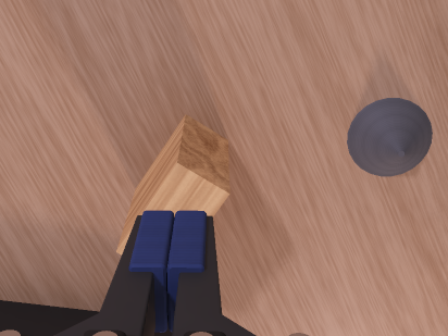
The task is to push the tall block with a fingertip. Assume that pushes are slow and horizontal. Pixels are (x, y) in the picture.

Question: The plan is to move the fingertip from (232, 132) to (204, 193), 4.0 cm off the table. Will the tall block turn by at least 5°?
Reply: Yes.
